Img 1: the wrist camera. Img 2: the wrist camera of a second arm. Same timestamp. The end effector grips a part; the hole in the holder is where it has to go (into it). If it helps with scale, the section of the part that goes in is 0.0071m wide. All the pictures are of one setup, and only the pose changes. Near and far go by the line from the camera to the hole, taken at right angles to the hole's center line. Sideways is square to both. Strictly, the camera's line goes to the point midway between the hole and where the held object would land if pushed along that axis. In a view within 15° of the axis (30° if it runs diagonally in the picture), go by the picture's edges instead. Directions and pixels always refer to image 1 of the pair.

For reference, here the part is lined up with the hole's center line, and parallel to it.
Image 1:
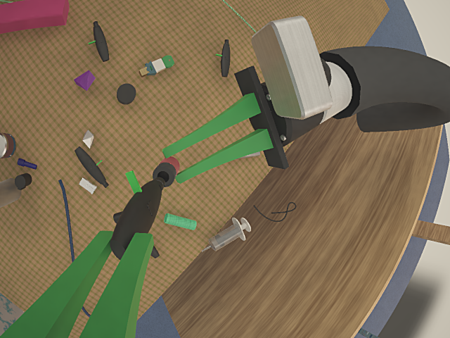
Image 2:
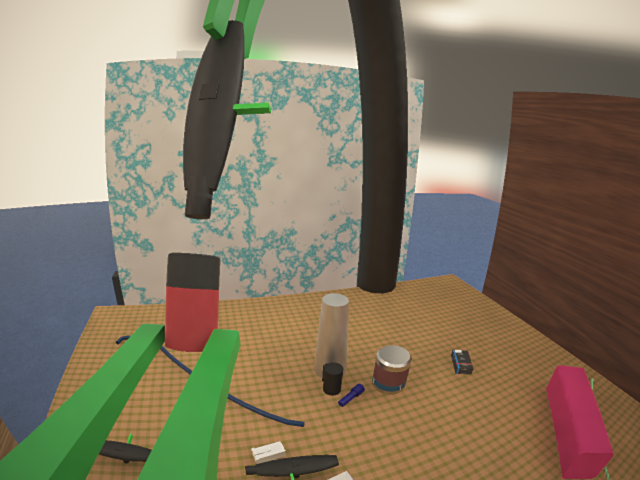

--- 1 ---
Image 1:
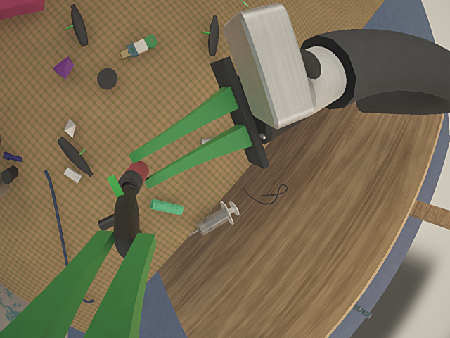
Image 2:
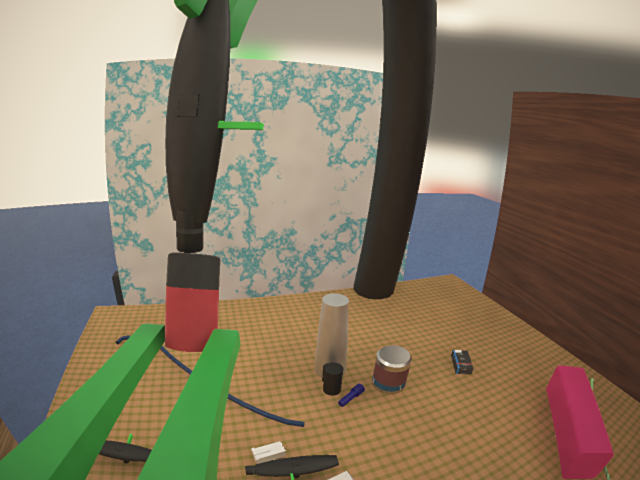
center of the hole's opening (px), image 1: x=128, y=187
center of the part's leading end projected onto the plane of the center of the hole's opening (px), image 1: x=130, y=187
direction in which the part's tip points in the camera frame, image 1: [-0.36, -0.21, 0.91]
